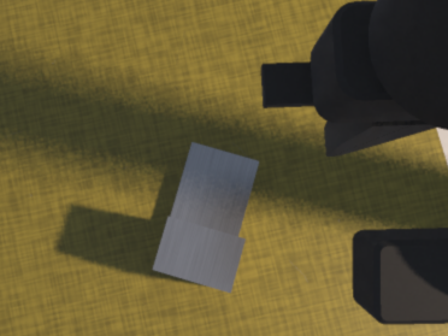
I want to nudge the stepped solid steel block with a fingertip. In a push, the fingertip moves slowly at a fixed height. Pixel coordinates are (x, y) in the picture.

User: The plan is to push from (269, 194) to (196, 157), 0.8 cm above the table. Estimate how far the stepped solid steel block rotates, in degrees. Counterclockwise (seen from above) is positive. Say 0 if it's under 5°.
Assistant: 40
